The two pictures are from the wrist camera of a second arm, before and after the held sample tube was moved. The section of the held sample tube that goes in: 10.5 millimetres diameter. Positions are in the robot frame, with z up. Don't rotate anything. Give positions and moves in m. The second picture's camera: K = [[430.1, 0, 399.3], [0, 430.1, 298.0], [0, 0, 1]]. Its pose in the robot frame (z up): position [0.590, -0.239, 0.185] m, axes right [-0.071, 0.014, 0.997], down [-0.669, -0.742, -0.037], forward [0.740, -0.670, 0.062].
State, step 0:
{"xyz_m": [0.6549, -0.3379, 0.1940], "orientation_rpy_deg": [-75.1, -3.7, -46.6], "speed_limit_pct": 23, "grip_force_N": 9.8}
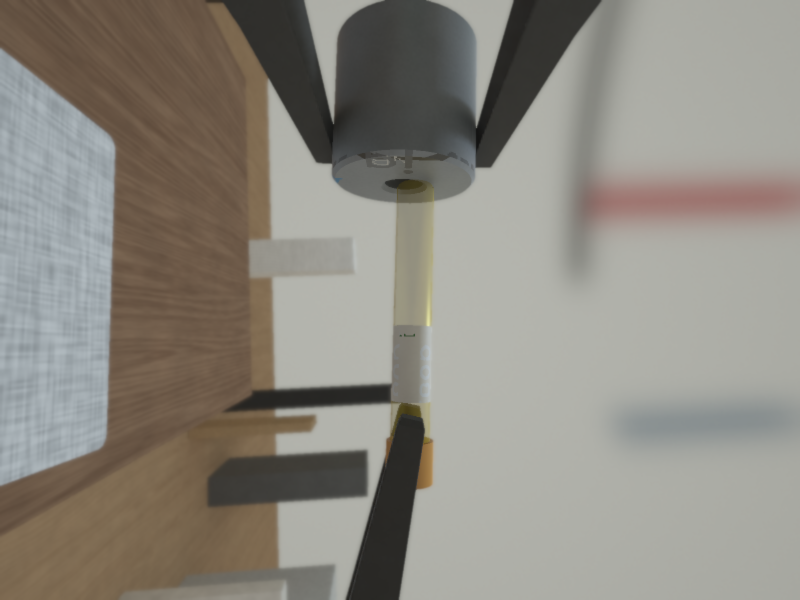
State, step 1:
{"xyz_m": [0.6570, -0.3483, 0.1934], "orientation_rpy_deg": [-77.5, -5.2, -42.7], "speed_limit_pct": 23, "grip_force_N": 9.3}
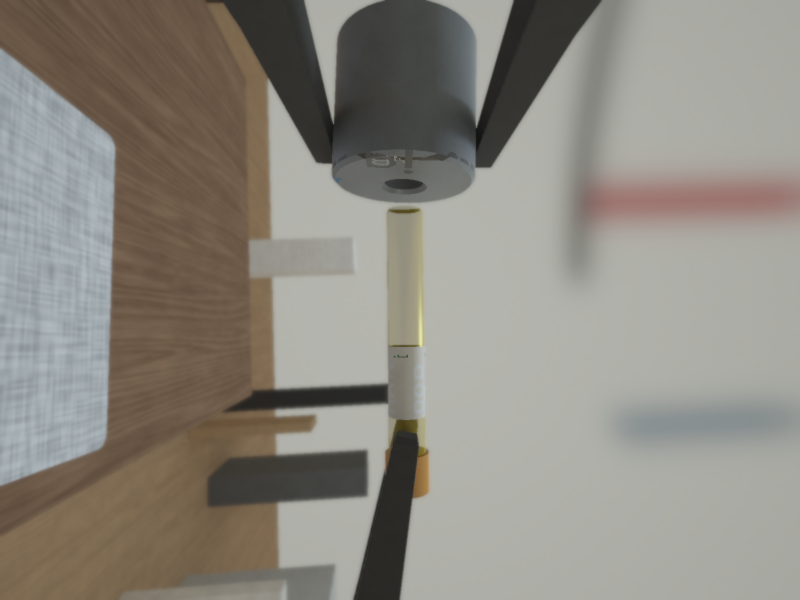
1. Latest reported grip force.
9.3 N
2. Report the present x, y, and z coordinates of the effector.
[0.6570, -0.3483, 0.1934]
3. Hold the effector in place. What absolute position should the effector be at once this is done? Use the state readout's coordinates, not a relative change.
[0.6570, -0.3483, 0.1934]
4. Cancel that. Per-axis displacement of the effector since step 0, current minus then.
[0.0021, -0.0104, -0.0006]
